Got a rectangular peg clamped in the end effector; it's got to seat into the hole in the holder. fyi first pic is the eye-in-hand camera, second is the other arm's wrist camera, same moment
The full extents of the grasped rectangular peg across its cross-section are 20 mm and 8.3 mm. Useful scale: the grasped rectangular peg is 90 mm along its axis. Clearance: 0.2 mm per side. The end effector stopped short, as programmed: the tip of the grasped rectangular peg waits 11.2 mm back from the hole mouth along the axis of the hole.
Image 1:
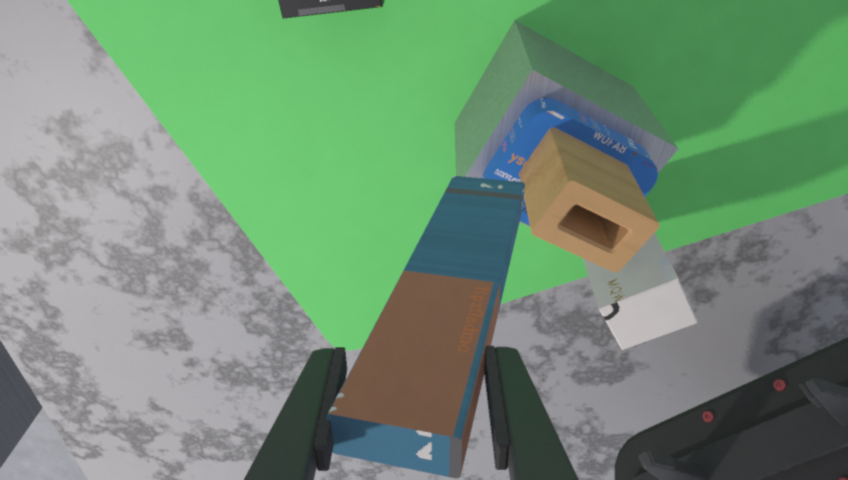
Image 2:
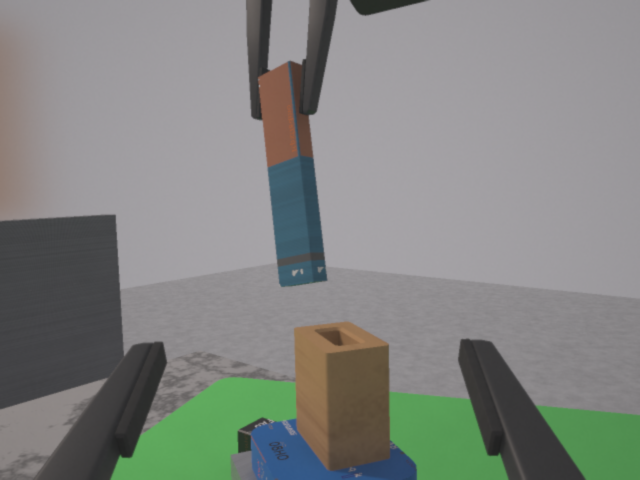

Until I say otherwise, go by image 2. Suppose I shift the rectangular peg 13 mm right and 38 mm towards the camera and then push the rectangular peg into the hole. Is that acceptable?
Not yet. Swing the rectangular peg's tail end 5° right and 13° towards the camera, pivoting on its leading end. Twist it 28° clockwise, as seen from its tail end. Then make that move, and guide it straight in.
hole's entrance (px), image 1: [595, 229]
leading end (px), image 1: [487, 192]
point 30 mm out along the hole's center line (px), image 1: [618, 292]
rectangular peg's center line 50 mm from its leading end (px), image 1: [450, 293]
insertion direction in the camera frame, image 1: [0.03, -0.58, 0.82]
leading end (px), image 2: [303, 284]
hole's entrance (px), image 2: [338, 335]
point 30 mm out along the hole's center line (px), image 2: [336, 247]
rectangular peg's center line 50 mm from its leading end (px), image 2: [290, 163]
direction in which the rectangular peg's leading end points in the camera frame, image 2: [0.11, 0.99, -0.12]
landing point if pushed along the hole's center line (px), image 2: [303, 311]
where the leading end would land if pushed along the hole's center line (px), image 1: [485, 173]

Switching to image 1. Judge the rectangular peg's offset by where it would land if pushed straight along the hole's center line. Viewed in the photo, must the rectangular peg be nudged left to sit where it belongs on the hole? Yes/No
No

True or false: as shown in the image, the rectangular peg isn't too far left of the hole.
False
